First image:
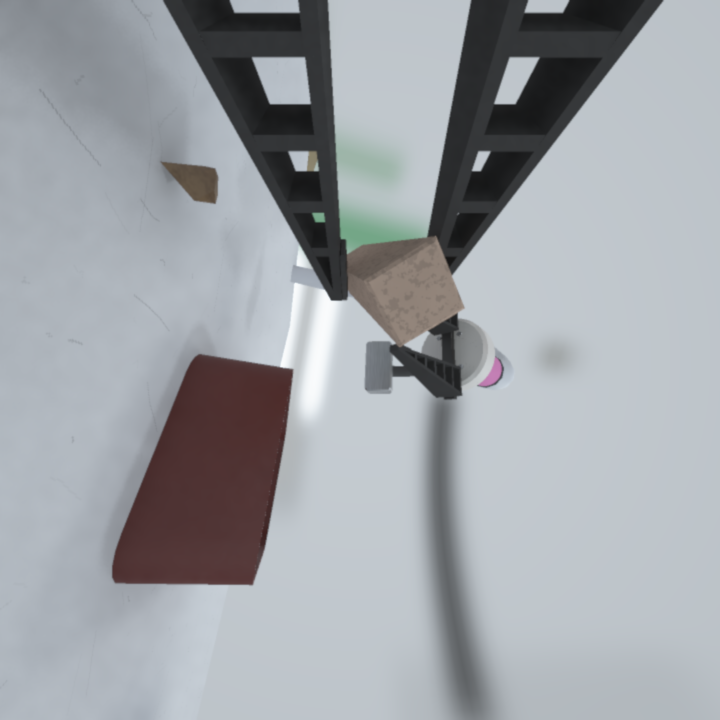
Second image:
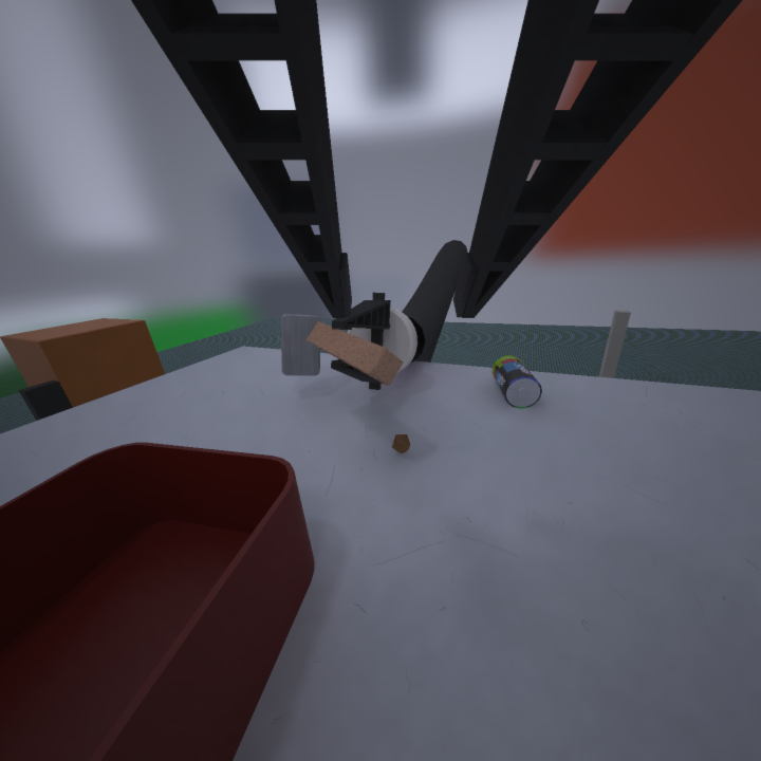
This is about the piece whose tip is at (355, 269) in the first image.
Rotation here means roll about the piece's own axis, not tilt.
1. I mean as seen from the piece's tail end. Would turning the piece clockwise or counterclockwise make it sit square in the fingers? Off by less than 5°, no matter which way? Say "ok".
clockwise
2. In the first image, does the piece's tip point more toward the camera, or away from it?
away
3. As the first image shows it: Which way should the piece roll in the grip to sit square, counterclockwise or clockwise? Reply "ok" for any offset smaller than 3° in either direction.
clockwise
